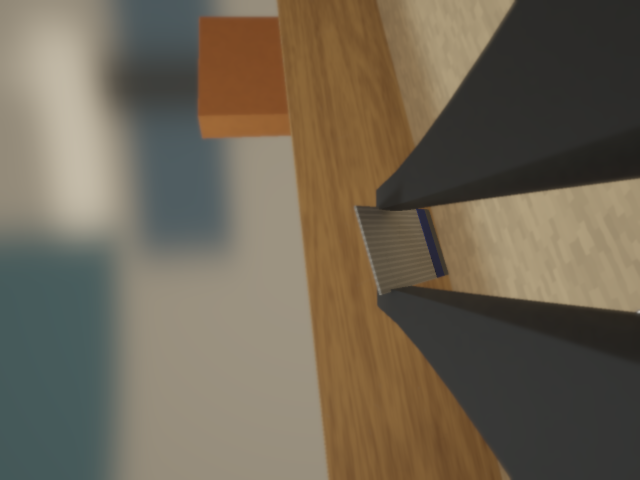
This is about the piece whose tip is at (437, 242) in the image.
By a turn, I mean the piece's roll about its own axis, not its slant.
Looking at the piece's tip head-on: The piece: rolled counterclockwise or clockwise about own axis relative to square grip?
Clockwise
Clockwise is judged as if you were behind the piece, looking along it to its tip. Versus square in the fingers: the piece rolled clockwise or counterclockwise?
Counterclockwise
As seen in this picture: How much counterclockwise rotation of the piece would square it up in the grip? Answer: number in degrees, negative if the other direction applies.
-16.1
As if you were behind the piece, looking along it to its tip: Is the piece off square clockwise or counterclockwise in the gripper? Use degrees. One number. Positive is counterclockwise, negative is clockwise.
16.1
